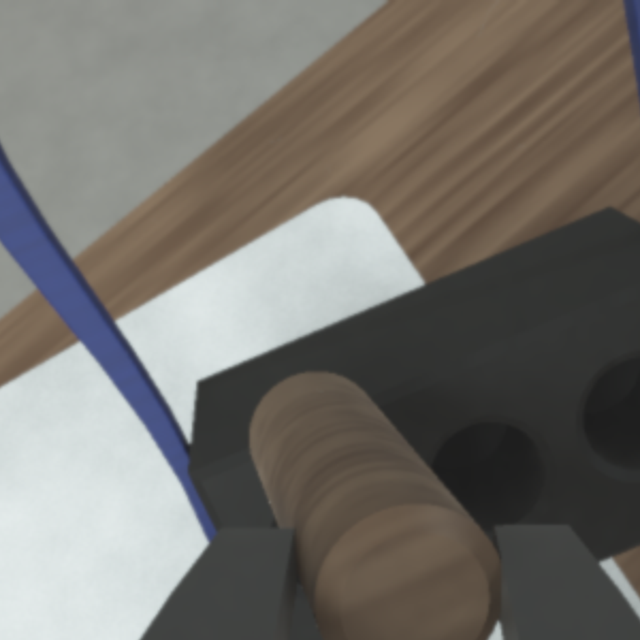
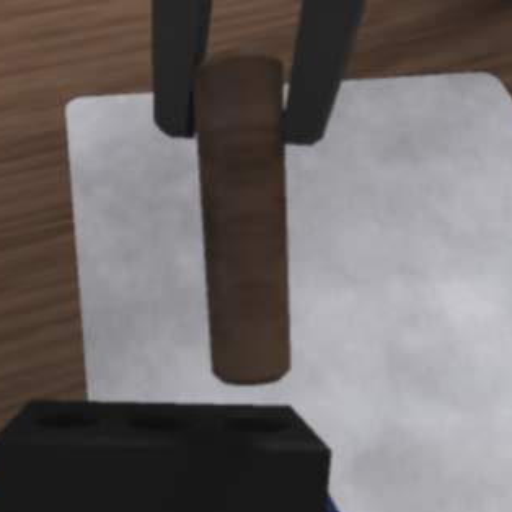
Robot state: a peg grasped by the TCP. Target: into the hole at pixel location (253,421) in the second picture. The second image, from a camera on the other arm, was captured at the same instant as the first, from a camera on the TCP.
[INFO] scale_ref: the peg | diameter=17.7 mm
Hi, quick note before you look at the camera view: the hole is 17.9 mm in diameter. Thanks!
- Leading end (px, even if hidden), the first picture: (313, 433)

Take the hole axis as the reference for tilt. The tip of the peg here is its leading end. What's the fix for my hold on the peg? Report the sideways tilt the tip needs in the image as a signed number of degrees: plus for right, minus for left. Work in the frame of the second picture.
-6°
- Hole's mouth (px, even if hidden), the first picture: (336, 545)
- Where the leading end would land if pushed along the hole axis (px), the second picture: (247, 447)
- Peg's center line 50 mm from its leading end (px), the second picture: (240, 138)
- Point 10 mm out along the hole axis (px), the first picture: (341, 571)

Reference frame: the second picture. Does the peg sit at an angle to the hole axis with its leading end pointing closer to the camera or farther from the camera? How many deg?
Farther, 2°

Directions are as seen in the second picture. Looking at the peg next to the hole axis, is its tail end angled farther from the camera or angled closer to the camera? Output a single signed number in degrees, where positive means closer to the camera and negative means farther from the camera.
2
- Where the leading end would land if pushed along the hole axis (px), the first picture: (307, 400)
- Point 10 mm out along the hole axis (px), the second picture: (255, 384)

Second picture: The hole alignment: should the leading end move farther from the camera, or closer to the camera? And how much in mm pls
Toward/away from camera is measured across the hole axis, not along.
Farther, 23.2 mm
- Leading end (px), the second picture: (251, 378)

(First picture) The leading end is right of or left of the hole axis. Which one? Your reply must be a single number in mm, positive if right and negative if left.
-0.3
